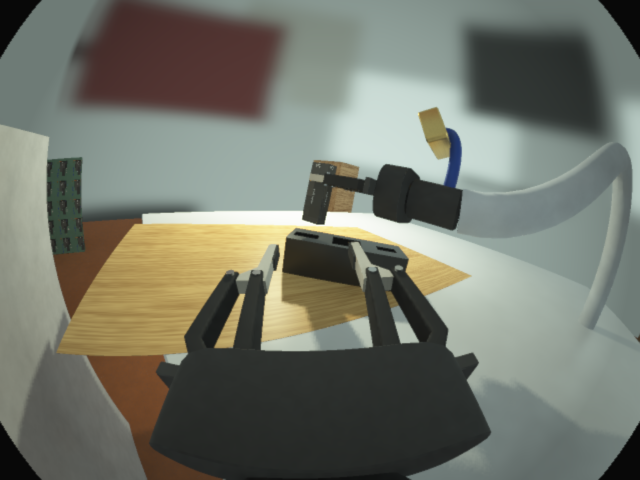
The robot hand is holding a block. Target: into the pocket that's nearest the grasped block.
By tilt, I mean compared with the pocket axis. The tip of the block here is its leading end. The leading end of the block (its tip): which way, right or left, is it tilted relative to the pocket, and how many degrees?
Left, 3°
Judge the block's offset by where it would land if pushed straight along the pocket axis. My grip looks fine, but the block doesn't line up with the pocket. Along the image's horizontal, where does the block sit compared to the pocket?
To the right of it.
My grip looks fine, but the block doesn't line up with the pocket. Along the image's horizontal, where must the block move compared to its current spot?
To the left of it.
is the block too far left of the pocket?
no
